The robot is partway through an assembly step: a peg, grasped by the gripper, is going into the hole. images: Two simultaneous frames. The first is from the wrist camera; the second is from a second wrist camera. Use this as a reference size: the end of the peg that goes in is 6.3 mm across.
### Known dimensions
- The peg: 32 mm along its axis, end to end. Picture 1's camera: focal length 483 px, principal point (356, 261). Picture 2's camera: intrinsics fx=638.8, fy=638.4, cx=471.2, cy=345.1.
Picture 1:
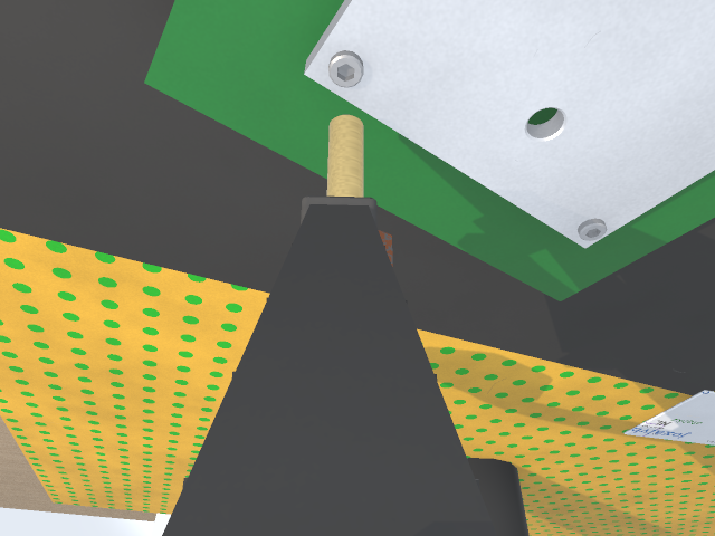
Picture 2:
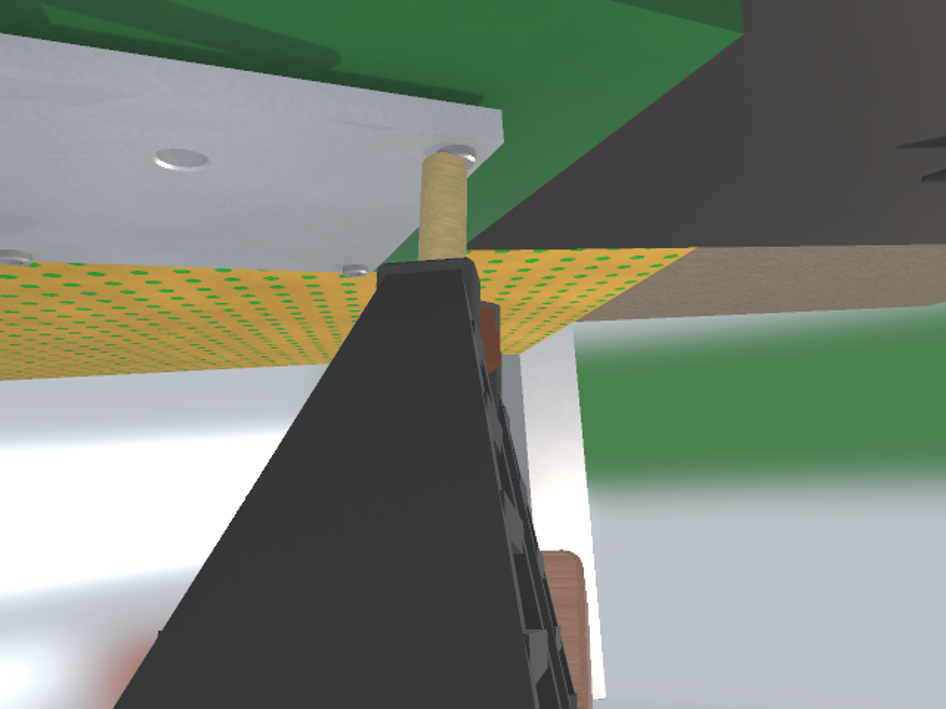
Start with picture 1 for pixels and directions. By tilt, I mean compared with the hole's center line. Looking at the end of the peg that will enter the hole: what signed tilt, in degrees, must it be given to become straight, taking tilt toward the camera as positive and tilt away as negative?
-16°
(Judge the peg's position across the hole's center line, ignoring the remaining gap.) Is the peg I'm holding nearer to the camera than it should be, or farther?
It's nearer than it should be.
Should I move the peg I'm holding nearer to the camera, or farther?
I should move it farther.
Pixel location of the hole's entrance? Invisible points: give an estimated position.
(545, 125)
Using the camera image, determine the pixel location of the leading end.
(346, 123)
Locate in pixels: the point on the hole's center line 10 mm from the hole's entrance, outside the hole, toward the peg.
(558, 157)
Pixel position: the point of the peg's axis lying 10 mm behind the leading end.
(345, 168)
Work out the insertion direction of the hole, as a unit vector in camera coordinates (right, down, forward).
[0.02, -0.77, 0.64]
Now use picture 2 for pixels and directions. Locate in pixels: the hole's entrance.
(182, 160)
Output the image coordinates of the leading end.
(444, 162)
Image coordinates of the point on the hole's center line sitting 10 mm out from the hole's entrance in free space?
(182, 226)
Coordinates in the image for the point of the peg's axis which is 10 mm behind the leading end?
(443, 223)
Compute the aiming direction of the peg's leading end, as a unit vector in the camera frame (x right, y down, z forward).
[0.01, -0.92, 0.39]
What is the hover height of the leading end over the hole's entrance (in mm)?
4.9 mm
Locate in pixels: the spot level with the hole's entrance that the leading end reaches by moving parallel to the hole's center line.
(442, 129)
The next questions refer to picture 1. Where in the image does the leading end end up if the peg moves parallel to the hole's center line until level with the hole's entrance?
(347, 107)
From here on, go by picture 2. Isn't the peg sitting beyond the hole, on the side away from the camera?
No
